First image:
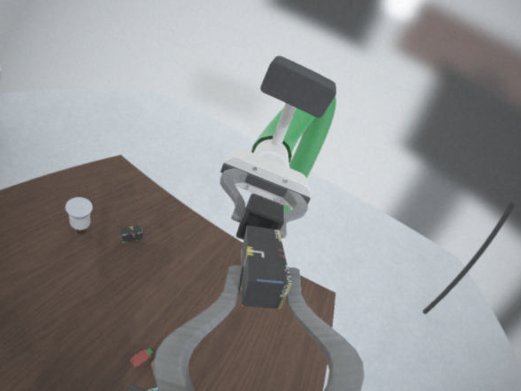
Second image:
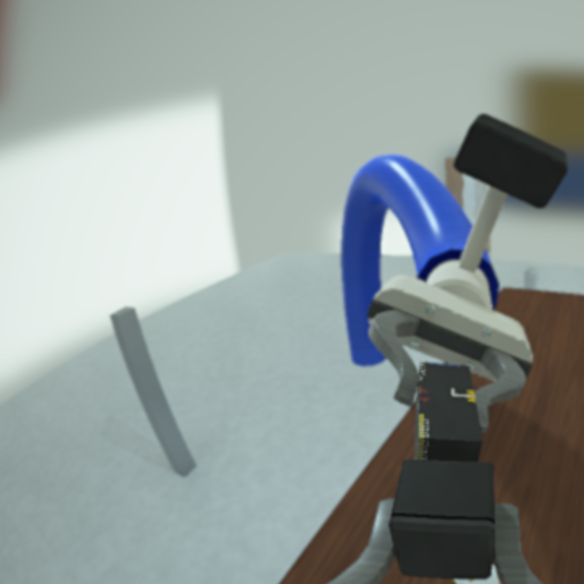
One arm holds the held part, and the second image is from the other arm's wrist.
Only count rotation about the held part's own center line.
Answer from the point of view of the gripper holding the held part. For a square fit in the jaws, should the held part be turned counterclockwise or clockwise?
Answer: Counterclockwise
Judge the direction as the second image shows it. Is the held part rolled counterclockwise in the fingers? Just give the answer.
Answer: Yes
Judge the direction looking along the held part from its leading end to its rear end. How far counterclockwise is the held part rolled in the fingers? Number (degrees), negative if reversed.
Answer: 14
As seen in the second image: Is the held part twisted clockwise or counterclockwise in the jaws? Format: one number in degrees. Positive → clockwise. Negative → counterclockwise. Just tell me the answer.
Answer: -14
